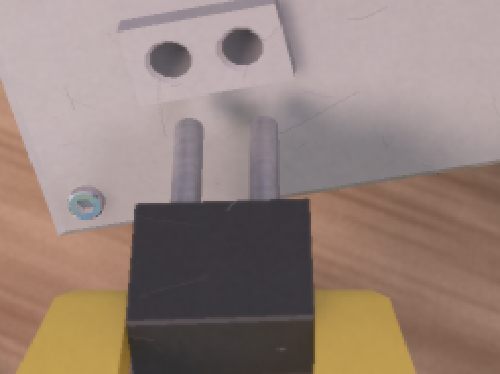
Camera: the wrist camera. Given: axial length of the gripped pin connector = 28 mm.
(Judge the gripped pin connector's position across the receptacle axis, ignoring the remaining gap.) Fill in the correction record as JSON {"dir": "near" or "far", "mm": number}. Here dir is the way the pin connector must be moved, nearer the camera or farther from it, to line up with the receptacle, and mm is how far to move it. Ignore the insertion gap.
{"dir": "near", "mm": 5.9}
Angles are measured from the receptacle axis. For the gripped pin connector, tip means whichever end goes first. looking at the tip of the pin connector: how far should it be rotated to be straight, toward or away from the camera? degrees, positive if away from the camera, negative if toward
+13°
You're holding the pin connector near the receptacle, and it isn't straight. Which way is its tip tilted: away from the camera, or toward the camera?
toward
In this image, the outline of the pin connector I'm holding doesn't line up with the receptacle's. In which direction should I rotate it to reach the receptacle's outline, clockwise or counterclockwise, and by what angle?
Counterclockwise, 12°.
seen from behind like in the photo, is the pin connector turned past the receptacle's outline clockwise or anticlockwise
clockwise
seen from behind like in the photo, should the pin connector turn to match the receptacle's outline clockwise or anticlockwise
anticlockwise
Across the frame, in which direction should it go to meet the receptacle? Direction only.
left
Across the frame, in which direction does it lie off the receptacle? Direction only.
right
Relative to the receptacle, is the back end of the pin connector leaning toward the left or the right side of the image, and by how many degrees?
Toward the right side, 5 degrees
